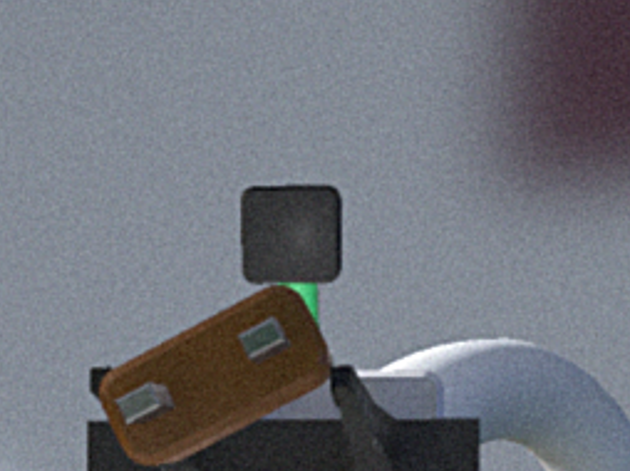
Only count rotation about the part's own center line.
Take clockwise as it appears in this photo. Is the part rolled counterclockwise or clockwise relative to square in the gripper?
Counterclockwise

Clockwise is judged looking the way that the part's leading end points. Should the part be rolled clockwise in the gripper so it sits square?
No

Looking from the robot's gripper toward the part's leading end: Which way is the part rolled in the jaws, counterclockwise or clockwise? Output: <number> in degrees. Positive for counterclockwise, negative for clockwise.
-27.0

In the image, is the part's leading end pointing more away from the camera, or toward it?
Toward

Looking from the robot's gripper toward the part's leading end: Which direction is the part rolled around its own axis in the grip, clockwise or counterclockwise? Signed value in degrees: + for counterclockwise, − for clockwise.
-27.0
